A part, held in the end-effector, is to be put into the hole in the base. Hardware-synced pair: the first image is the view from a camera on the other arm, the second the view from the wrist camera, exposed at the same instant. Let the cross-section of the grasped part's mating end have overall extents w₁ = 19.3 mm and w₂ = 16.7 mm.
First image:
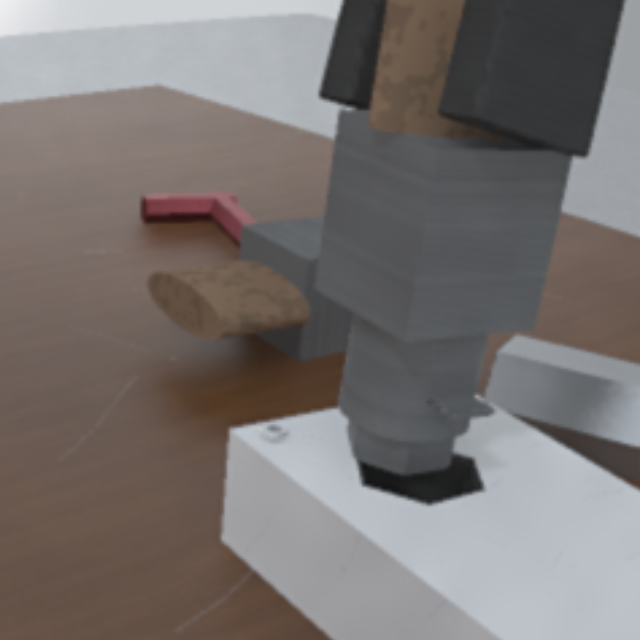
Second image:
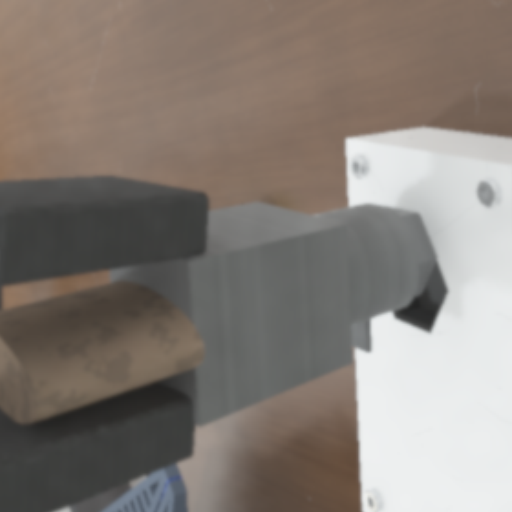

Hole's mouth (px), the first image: x=419, y=471
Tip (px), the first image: x=396, y=452
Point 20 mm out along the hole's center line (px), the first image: x=433, y=361
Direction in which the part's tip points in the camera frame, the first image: [-0.14, 0.95, 0.27]
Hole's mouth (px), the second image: x=410, y=277
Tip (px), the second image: x=405, y=248
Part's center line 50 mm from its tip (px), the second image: x=183, y=312
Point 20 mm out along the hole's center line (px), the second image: x=328, y=300
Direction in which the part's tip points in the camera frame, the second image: [0.75, -0.11, 0.66]
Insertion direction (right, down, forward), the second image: [0.80, -0.10, 0.60]
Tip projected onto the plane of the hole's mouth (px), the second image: x=408, y=247
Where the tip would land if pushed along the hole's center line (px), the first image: x=396, y=456
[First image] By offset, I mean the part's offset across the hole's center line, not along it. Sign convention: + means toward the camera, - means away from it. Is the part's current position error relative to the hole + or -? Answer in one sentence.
The error is -.
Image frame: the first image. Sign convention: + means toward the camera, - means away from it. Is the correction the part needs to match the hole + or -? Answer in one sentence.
The correction is +.
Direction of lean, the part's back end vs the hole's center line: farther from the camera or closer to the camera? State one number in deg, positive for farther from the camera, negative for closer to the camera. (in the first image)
3
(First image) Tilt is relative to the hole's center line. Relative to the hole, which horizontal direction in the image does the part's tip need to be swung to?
Right
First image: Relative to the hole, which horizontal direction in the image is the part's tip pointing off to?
Left
